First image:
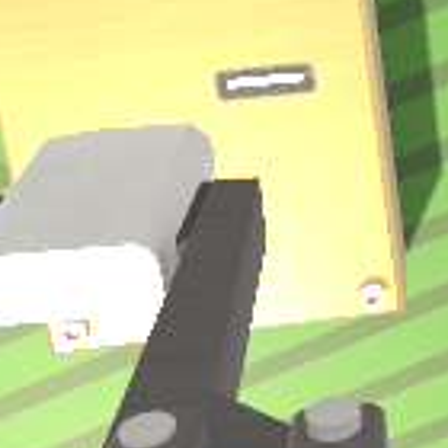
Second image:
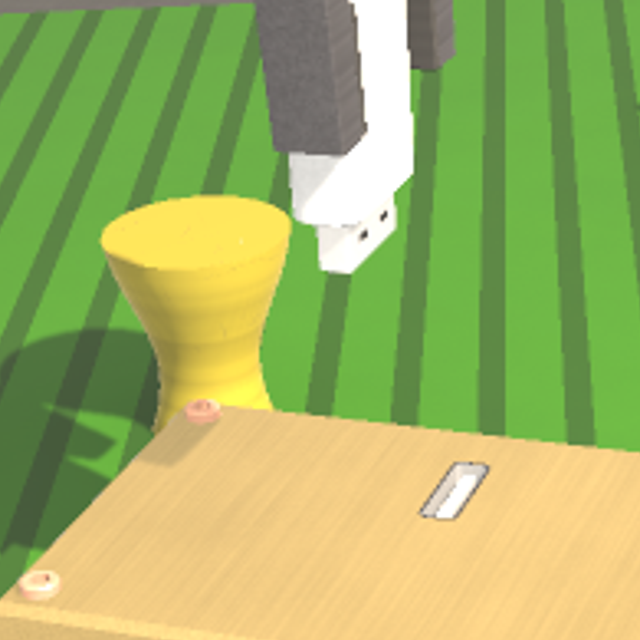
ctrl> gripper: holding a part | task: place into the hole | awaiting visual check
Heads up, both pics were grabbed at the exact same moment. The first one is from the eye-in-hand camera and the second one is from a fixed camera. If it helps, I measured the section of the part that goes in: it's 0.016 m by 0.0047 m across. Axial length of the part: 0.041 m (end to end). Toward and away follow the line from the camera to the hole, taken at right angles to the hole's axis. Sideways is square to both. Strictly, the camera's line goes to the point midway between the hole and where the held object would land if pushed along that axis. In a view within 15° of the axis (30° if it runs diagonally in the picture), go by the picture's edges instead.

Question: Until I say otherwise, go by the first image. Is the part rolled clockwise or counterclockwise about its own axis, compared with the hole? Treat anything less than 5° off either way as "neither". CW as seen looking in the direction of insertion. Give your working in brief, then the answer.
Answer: Across its tip, its midline runs from (80, 144) to (197, 136)
Matched to the hole, that would run from (80, 146) to (197, 134)
So it's rolled about 2° clockwise
=> neither
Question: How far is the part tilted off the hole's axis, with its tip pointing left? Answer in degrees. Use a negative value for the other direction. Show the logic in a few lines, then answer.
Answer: Tip at (139, 140)
30 mm back along its center line: (89, 237)
If it were straight, that would be at (89, 237)
The difference has a component of 0.0 px right
At about 8.84 px/mm, that's 0.0 / 8.84 = 0.0 mm
Its rear end leans asin(0.0 / 30) = 0° that way
=> 0
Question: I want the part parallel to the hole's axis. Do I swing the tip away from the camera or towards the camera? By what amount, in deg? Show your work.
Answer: If it were straight, the part would be seen about 25° from end-on
It's seen about 25° from end-on
Its rear end leans 25 - 25 = 0°
=> 0°
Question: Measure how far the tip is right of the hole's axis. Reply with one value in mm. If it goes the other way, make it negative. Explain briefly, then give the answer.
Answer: Tip at (139, 140), hole at (265, 81)
Gap along the axis ≈ 41.0 mm
Pushed straight in, it lands at (187, 48)
Its miss has a component of 85.5 px left
Scale that way ≈ 5.99 px/mm
Offset = 85.5 / 5.99 = 14.3 mm
=> -14.3
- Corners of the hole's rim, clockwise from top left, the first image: (216, 73), (310, 64), (314, 90), (220, 99)
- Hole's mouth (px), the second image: (455, 490)
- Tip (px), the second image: (358, 249)
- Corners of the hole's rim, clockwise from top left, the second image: (457, 462), (488, 466), (453, 519), (420, 514)
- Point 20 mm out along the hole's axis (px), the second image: (449, 362)
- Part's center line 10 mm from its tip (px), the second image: (353, 176)
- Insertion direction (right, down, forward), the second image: [0.06, 0.86, 0.50]
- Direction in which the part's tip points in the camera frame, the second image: [0.06, 0.86, 0.50]
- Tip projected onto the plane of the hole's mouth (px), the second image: (376, 524)
